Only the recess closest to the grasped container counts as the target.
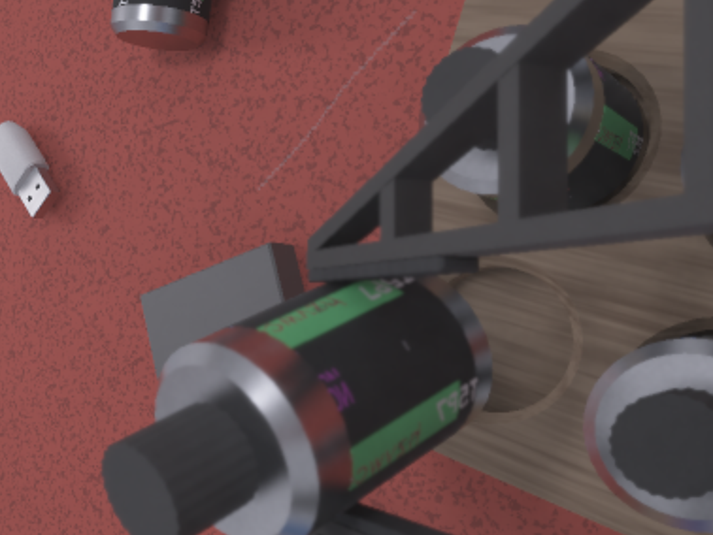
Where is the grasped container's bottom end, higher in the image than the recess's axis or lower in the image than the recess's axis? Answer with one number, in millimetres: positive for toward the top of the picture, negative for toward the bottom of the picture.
-0.4

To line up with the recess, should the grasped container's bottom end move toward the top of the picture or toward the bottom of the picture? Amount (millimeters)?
0.4 mm up

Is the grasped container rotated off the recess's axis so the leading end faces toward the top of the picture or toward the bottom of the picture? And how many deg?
17° up

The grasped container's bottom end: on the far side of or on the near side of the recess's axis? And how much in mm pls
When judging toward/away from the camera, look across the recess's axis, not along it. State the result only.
6.9 mm to the near side

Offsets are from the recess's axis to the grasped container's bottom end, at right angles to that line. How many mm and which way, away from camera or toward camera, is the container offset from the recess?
6.9 mm toward the camera.

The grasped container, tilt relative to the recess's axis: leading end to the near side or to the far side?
Near side
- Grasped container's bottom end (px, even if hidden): (411, 345)
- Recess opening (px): (488, 339)
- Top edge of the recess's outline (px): (483, 266)
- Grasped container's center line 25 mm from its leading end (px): (294, 410)
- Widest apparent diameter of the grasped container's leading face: 159 px
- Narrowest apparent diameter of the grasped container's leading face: 124 px
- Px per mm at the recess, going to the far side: 5.4
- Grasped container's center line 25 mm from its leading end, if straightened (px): (319, 350)
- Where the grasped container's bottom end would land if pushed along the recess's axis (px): (526, 340)
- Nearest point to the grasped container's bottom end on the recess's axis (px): (365, 345)
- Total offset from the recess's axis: 6.9 mm
